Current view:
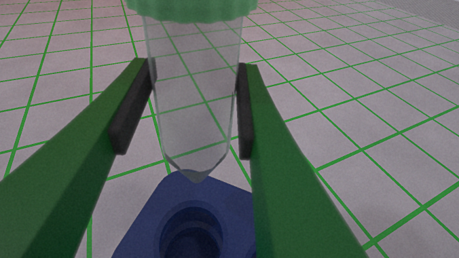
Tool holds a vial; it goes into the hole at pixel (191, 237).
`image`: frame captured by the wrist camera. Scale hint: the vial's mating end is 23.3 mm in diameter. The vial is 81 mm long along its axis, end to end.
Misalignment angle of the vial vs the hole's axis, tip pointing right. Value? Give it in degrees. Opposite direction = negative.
0

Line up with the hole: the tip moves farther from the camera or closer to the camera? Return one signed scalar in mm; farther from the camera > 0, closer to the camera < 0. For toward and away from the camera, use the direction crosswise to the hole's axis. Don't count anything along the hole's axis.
-13.0

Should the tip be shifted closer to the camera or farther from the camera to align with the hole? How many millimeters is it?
13.0 mm closer

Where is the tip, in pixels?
[197, 176]

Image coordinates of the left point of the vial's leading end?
[189, 176]

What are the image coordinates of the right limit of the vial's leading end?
[204, 175]

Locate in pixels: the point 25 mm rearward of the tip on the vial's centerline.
[196, 133]

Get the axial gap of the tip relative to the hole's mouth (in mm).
20.4

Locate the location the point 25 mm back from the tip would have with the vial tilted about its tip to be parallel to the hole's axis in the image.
[196, 132]

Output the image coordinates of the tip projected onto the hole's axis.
[190, 211]

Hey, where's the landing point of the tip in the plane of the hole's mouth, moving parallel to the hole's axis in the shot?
[197, 203]
